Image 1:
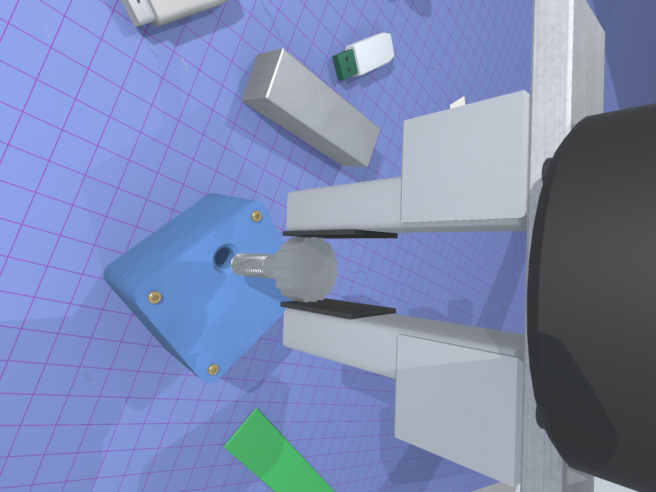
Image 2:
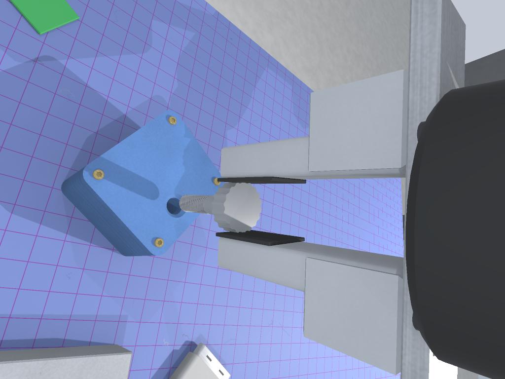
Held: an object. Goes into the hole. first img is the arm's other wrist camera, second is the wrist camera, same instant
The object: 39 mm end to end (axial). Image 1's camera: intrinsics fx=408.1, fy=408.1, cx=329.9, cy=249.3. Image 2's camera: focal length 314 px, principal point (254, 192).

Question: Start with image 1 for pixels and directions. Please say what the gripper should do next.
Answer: Tilt the object's tail end 9° down in the image and 4° away from the camera, pivoting on its tip. Then push it straight in.
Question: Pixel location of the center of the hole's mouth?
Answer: (227, 259)
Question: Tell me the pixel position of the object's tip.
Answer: (239, 264)
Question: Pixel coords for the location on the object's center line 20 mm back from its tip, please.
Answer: (274, 266)
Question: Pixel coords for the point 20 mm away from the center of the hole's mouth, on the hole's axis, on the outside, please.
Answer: (258, 271)
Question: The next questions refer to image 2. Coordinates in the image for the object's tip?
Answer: (186, 203)
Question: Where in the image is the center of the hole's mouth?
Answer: (176, 205)
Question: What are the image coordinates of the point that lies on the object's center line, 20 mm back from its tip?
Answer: (212, 205)
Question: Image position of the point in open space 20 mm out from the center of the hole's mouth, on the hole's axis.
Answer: (199, 199)
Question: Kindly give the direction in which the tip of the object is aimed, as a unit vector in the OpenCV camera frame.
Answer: [-0.70, -0.02, 0.71]
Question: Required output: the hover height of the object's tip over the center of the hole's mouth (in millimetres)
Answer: 8.9 mm
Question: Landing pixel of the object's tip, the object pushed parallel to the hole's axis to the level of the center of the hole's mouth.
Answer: (176, 205)
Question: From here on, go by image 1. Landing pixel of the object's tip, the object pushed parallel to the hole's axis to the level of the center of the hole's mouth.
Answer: (226, 259)
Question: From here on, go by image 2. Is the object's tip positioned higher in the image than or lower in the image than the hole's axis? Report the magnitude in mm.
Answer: 0.0 mm
